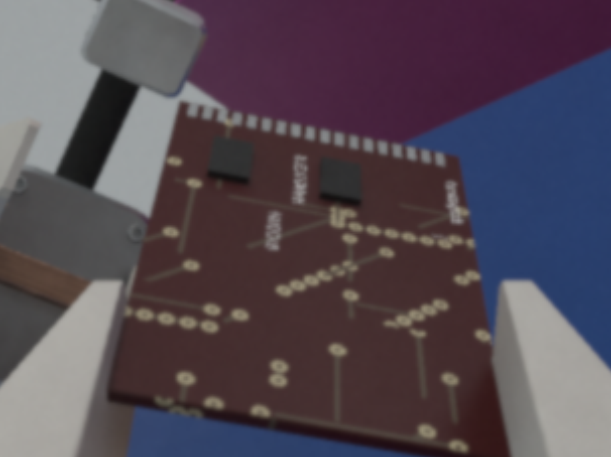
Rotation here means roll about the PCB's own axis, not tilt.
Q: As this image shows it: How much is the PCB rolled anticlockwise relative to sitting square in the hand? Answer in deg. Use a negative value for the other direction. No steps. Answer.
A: -12

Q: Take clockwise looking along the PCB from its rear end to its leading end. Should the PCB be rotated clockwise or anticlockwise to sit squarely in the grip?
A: anticlockwise
